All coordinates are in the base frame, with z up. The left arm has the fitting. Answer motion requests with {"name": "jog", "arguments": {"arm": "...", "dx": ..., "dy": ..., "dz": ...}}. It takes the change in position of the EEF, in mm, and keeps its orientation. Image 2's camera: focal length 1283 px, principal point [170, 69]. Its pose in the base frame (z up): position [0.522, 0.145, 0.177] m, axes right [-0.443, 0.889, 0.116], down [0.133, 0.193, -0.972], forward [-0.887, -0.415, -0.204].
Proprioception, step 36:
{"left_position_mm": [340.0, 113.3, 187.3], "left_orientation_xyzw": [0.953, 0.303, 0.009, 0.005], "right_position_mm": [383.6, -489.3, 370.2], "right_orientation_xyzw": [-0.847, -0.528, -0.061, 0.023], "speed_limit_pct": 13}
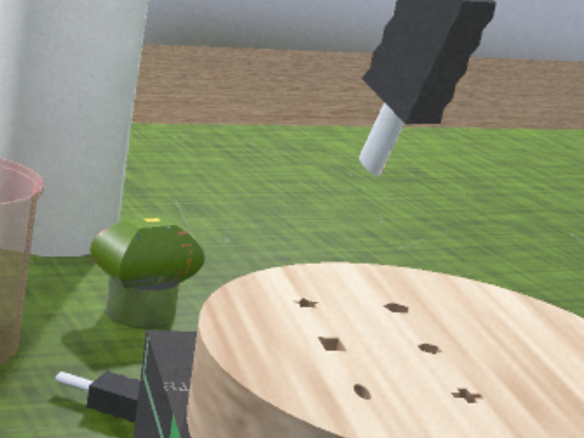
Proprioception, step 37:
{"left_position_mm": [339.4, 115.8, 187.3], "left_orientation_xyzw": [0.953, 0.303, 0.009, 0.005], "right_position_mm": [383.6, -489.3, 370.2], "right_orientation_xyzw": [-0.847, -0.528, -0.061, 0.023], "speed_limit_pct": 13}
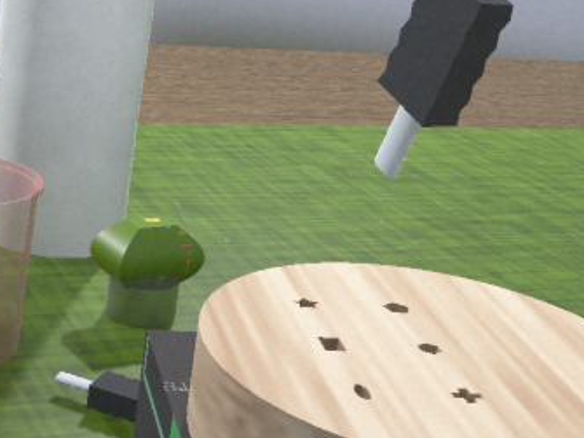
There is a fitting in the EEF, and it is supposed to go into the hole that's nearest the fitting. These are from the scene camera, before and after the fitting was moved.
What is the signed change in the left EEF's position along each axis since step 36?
[-0.6, 2.5, 0.0]

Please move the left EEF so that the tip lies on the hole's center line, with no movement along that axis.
{"name": "jog", "arguments": {"arm": "left", "dx": -4.5, "dy": 1.0, "dz": 0.0}}

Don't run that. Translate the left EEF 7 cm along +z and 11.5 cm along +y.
{"name": "jog", "arguments": {"arm": "left", "dx": 0.0, "dy": 115.0, "dz": 70.0}}

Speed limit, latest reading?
13%
